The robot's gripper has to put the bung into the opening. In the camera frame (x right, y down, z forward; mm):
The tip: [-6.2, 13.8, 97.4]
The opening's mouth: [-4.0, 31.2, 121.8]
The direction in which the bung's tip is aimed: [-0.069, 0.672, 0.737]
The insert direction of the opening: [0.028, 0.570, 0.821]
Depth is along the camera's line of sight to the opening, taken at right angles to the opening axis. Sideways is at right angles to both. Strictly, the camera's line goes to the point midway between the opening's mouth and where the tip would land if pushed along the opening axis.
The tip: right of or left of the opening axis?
Left

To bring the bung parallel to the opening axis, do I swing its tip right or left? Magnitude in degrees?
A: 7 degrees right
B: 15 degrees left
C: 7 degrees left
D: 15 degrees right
A

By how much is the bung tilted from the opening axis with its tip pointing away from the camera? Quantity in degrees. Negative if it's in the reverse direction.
-7

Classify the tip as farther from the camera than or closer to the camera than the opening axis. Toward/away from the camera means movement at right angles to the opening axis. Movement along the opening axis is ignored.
Farther
